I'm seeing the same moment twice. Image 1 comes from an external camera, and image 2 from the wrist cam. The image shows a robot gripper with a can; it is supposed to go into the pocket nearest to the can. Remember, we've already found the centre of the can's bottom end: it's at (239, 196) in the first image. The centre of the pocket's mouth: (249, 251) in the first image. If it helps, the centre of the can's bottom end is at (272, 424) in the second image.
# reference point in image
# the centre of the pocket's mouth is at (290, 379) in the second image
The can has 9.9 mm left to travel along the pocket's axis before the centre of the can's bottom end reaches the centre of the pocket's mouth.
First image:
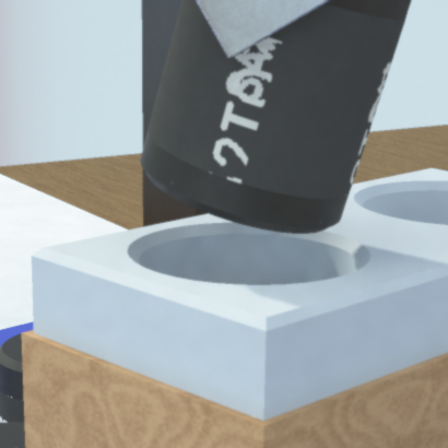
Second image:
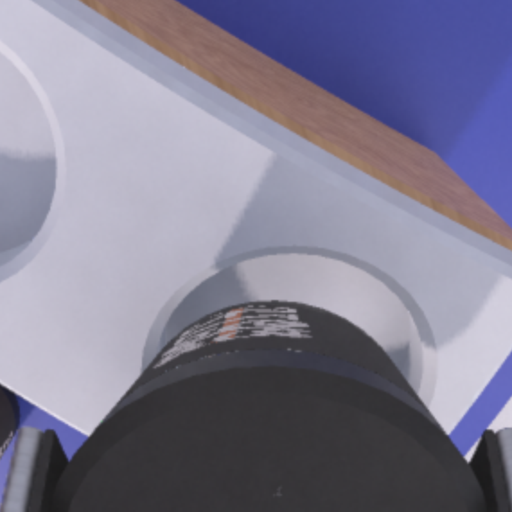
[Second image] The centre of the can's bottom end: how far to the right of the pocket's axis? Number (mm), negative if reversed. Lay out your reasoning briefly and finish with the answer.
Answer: Leading end at (272, 424), pocket at (290, 379)
Gap along the axis ≈ 9.9 mm
Pushed straight in, it lands at (272, 394)
Its miss has a component of 18.3 px left
Scale that way ≈ 6.37 px/mm
Offset = 18.3 / 6.37 = 2.9 mm
=> -2.9
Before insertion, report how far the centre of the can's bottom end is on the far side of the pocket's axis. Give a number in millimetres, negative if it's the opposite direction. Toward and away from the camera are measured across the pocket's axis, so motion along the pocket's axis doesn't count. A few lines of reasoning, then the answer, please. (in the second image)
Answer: The second image: leading end at (272, 424), pocket at (290, 379)
The first image: leading end at (239, 196), pocket at (249, 251)
Let g be the gap along the axis, d the offset away from the second image's camera, and s the offset to the right in the second image
s ≈ -2.9 mm
In the second image it looks 7.1 mm out along the axis: 0.47 g + 0.88 d + 0.02 s = 7.1
In the first image it looks 10.4 mm out along the axis: 0.97 g + 0.05 d - 0.25 s = 10.4
Solving: g = 9.8 mm, d = 2.9 mm
=> +2.9
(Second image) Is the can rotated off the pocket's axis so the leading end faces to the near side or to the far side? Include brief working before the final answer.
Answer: If it were straight, the can would be seen about 31° from end-on
It's seen about 16° from end-on
Its tail end leans 31 - 16 = 15° to the near side, so its leading end points to the far side
=> Far side
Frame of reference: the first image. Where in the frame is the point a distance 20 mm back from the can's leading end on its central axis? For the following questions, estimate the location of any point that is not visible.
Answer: (268, 98)
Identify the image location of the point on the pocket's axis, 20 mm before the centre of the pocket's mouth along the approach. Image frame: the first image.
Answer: (251, 148)
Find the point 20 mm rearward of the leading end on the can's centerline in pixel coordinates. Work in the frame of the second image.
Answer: (270, 465)
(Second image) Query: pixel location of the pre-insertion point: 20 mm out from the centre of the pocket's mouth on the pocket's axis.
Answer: (293, 443)
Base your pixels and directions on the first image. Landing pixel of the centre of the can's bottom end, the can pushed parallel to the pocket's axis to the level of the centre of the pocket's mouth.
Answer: (238, 246)
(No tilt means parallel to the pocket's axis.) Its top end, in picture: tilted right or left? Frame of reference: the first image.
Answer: right
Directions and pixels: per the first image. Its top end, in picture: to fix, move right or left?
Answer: left
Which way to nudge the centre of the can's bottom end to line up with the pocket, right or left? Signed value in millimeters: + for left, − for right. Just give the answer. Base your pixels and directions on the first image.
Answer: -2.2
